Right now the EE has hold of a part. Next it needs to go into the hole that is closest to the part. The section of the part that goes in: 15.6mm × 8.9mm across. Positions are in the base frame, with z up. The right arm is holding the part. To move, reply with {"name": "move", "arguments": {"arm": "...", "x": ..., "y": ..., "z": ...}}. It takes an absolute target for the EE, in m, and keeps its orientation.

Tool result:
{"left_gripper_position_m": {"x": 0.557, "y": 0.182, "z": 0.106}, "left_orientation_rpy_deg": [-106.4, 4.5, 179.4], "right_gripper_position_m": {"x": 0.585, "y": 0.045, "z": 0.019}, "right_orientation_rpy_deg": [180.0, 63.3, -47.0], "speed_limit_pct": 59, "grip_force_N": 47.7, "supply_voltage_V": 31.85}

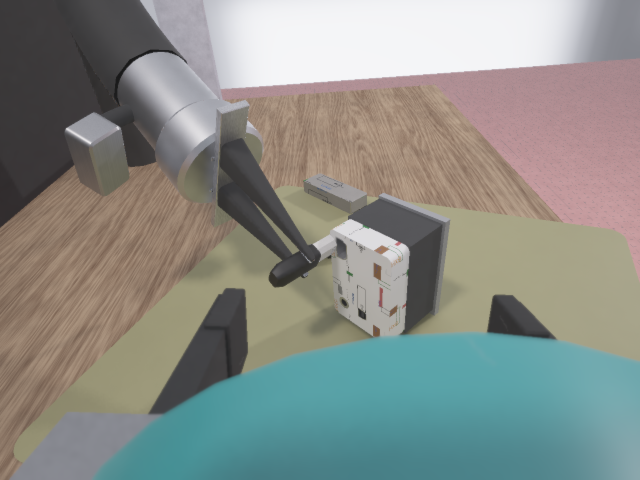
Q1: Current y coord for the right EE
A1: 0.045
